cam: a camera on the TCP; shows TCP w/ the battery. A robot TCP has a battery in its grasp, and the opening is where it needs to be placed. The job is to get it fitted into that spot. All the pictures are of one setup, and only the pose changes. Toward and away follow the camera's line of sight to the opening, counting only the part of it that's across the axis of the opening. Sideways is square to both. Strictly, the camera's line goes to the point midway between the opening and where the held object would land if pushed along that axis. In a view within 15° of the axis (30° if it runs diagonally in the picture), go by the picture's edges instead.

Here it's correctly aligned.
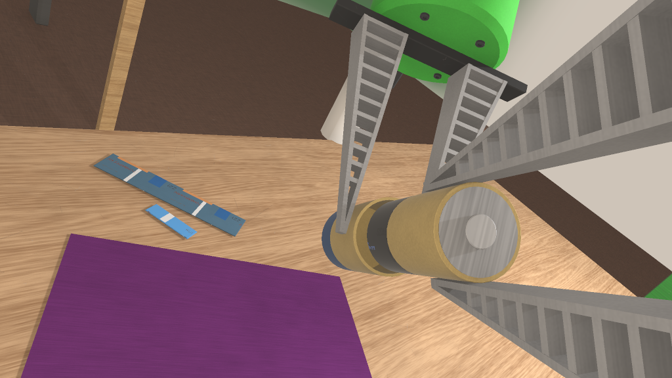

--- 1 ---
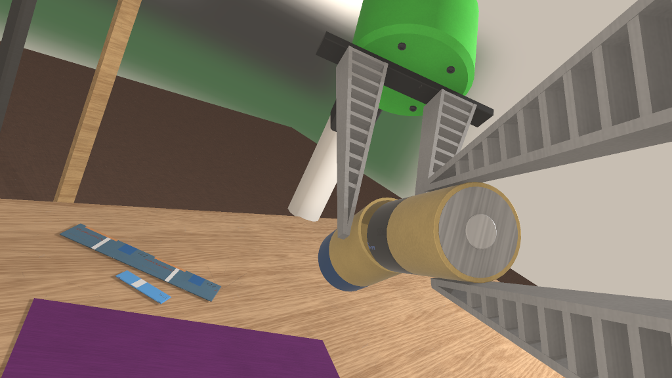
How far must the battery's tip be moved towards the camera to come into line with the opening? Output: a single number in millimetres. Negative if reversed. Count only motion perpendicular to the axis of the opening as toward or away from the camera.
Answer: -6.3
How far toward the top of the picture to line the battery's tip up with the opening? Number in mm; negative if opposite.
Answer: 2.3
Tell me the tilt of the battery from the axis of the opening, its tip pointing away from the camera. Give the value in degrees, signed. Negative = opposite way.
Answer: 11
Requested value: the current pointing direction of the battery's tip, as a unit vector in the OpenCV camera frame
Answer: [-0.28, 0.13, 0.95]

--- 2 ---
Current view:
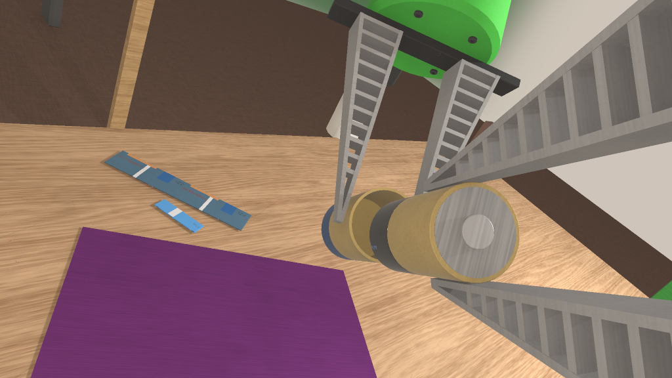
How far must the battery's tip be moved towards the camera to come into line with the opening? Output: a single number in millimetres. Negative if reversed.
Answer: 0.3
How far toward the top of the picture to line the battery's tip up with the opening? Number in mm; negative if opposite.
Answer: 5.9
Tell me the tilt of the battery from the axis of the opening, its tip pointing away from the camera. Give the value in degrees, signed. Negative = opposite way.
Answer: 1
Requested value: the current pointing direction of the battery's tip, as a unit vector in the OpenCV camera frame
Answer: [-0.24, 0.12, 0.96]

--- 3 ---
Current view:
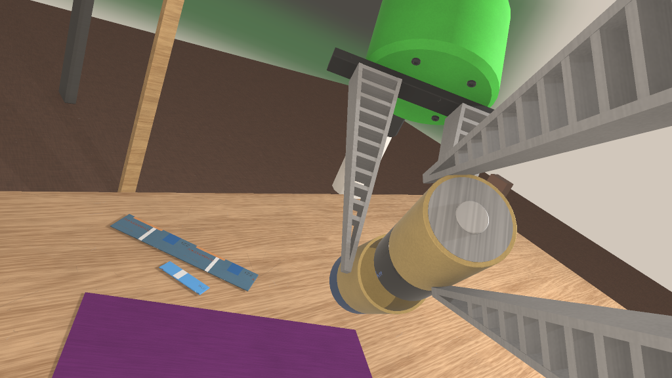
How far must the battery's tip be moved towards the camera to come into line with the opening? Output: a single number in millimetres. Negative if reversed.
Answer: 1.9
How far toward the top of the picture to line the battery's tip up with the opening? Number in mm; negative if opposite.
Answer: -2.3
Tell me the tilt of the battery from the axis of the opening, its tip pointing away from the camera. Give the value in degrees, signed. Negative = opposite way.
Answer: 1
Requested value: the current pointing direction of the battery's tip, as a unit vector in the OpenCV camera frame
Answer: [-0.19, 0.41, 0.90]

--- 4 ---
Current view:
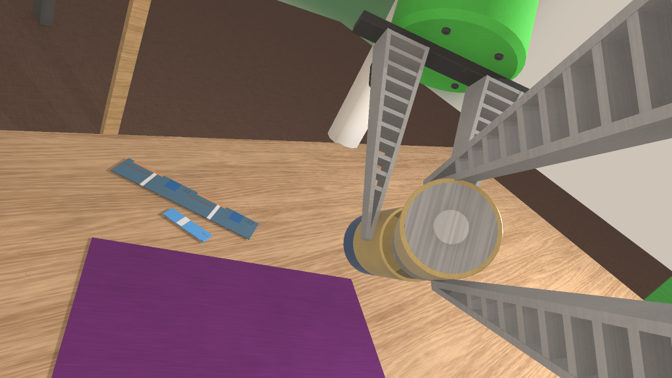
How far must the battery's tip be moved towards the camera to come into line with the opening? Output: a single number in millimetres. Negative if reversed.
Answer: -2.9
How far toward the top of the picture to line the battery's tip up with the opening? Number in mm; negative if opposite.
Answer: 0.6
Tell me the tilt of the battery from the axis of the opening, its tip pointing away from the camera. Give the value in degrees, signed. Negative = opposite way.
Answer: 21
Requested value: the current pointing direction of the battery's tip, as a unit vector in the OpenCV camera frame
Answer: [0.08, 0.21, 0.97]

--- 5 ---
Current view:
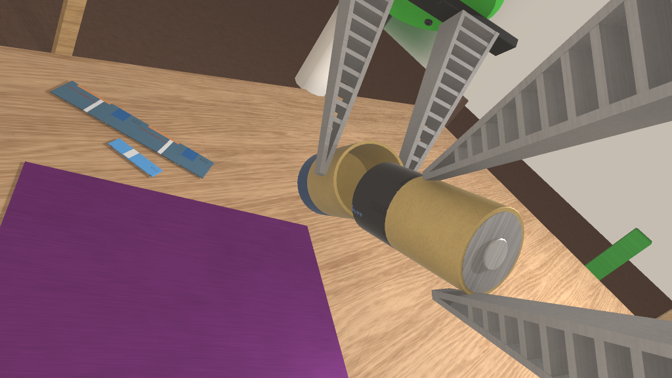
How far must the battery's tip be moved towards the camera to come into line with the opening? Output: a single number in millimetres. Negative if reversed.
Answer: -0.9
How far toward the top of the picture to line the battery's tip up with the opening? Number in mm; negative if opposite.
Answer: 7.8
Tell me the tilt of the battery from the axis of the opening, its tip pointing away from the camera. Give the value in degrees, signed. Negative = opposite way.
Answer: -12
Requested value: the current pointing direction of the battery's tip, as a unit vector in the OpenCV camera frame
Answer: [-0.54, -0.29, 0.79]

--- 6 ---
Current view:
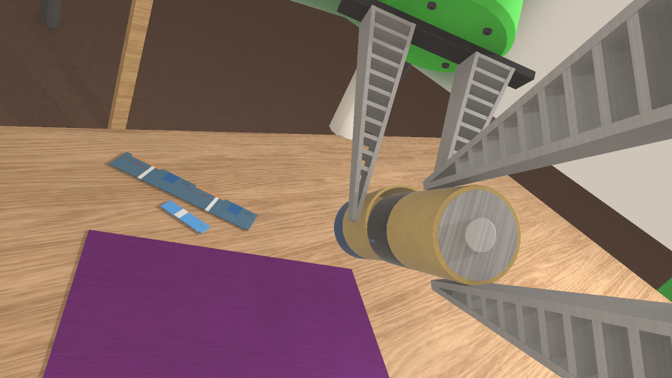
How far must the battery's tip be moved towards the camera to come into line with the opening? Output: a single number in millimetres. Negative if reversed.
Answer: -6.8
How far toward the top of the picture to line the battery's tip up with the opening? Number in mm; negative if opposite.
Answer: 2.7
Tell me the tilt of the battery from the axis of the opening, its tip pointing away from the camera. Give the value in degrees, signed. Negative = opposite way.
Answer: -1
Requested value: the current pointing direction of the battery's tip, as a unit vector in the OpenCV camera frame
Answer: [-0.28, 0.05, 0.96]

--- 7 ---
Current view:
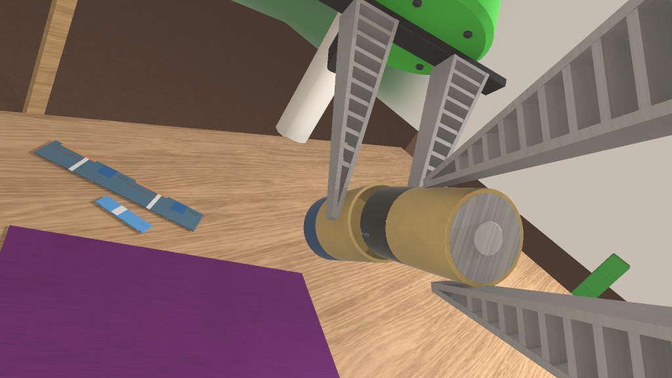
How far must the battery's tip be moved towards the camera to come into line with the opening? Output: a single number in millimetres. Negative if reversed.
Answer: -0.6
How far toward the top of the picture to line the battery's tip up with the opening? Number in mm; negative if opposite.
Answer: 0.5
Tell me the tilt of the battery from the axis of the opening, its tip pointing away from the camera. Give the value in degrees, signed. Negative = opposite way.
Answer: 2
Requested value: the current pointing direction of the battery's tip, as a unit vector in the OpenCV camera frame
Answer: [-0.39, -0.02, 0.92]
